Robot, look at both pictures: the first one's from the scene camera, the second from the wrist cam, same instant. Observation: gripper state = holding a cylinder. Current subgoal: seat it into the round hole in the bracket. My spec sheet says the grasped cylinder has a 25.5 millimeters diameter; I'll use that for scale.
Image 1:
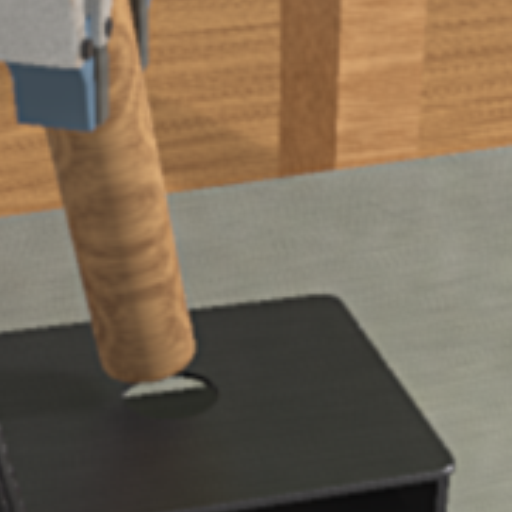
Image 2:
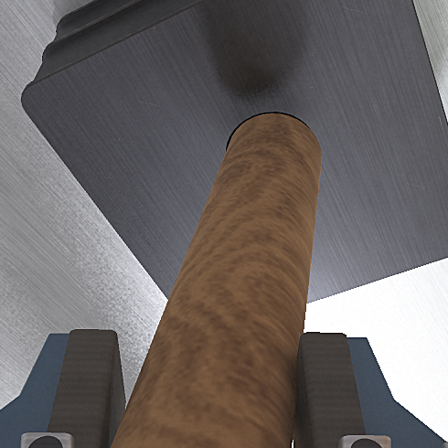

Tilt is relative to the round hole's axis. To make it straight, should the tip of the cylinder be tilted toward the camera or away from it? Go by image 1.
The tip should be tilted 9° toward the camera.

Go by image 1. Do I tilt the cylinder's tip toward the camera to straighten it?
Yes.

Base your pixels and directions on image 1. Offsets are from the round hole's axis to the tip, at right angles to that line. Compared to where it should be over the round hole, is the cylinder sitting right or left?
left

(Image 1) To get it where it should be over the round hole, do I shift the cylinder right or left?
right

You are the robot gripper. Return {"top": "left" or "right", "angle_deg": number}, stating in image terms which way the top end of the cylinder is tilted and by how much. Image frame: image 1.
{"top": "left", "angle_deg": 8}

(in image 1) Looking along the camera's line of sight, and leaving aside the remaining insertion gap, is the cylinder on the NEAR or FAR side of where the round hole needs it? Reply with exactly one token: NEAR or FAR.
FAR

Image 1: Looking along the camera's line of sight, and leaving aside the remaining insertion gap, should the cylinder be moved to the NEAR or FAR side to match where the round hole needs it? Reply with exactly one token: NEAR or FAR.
NEAR

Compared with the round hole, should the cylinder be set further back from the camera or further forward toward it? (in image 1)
Further forward
